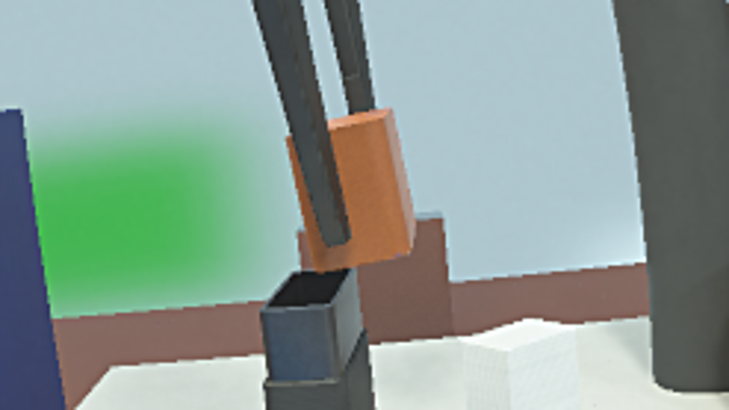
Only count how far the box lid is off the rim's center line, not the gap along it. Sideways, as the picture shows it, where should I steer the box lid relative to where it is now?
Further left
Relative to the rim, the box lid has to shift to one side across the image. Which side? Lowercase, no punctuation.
left
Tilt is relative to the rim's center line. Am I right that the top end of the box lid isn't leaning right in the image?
Yes
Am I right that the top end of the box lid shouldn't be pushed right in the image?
No
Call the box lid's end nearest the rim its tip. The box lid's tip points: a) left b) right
b
